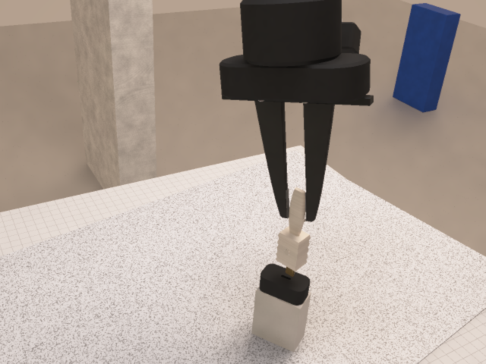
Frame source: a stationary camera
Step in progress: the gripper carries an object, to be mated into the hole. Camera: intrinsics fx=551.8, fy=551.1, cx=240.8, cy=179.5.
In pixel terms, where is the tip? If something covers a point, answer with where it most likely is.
(289, 274)
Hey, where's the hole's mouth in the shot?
(285, 277)
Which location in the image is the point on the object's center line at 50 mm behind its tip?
(295, 228)
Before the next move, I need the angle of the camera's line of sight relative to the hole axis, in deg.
50°
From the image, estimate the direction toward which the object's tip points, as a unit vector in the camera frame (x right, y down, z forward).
[-0.05, 0.85, 0.52]
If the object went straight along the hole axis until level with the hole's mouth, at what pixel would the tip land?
(289, 278)
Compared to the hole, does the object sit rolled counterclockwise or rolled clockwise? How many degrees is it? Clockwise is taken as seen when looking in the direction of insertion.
Hard to tell from this view: somewhere between 25° clockwise and 12° counterclockwise. A closer look or another angle would help.
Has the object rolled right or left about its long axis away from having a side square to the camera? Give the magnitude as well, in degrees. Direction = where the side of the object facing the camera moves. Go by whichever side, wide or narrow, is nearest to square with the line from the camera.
Unclear from this view: somewhere between 48° left and 11° left. I'd look again from closer, or from another side.
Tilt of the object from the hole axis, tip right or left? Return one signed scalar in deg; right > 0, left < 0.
0
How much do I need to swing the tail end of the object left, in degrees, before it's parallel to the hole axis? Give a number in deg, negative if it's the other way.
0
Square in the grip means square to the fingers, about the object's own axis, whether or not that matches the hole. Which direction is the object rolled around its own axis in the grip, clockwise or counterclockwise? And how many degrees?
Unclear from this view: probably between 46° clockwise and 9° clockwise. A closer look or another angle would help.
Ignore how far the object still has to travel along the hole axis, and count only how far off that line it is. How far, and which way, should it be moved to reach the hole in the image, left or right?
2.9 mm left
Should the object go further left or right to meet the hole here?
left
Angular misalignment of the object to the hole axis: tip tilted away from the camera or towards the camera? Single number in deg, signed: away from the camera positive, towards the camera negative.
1
